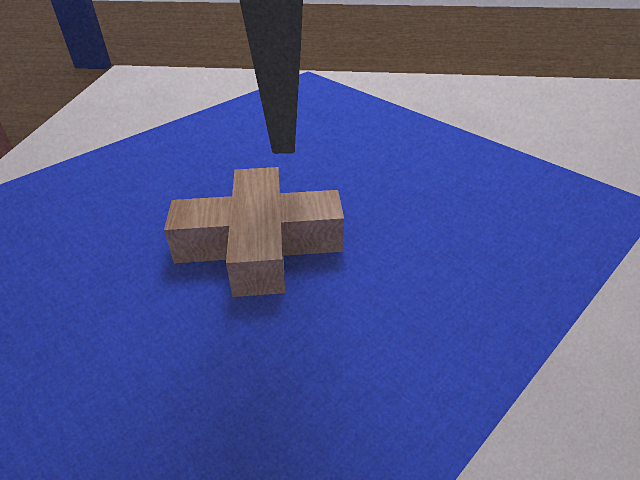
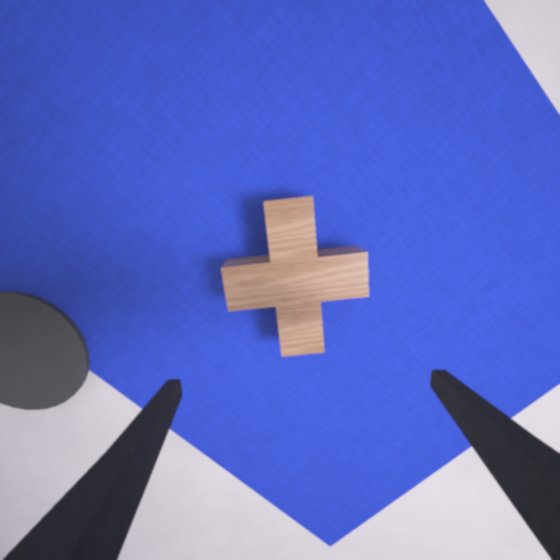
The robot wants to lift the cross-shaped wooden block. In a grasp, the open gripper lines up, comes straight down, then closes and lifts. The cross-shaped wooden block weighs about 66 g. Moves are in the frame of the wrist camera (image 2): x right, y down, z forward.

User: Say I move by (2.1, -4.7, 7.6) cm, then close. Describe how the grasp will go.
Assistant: A finger hits the cross-shaped wooden block on the way in.

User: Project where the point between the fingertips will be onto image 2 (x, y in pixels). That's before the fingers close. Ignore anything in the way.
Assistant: (328, 272)
